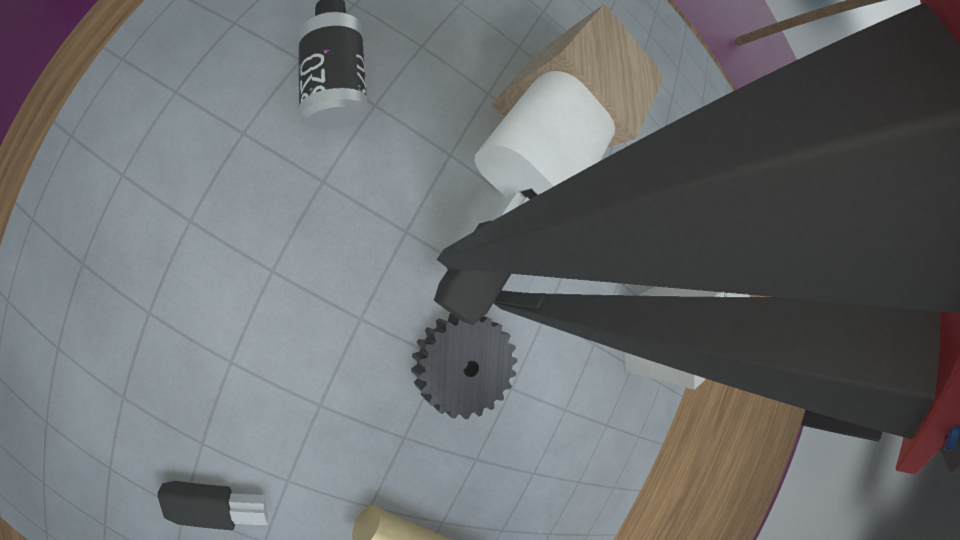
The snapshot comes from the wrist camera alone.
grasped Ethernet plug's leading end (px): (523, 203)
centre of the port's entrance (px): (537, 201)
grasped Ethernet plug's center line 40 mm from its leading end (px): (464, 294)
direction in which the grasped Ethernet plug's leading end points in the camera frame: [0.53, -0.81, 0.26]
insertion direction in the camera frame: [0.53, -0.81, 0.26]
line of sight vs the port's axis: 61 degrees
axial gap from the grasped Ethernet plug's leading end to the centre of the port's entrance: 2.0 mm
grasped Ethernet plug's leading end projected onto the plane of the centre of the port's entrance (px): (526, 199)
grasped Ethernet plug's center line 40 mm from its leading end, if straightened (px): (464, 294)

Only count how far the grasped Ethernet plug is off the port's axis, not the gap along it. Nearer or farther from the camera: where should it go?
nearer

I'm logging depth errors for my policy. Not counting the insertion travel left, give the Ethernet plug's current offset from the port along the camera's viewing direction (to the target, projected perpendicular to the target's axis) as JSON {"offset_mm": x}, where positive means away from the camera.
{"offset_mm": 3.6}

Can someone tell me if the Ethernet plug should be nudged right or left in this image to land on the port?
It should be nudged right.
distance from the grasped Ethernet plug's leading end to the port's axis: 5.1 mm
